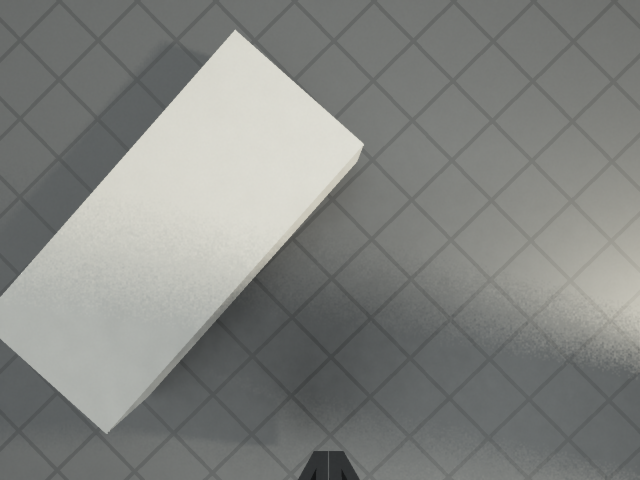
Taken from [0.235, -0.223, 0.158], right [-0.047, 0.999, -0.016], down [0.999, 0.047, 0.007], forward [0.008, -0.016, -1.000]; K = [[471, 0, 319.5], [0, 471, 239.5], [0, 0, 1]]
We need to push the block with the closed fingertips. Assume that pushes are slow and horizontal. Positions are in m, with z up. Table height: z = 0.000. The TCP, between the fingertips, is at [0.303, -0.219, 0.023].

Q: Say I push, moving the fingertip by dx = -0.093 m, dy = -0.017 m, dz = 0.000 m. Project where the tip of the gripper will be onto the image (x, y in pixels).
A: [284, 149]

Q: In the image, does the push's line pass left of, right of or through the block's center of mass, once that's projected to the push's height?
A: Right of it

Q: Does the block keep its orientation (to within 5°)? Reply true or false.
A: false
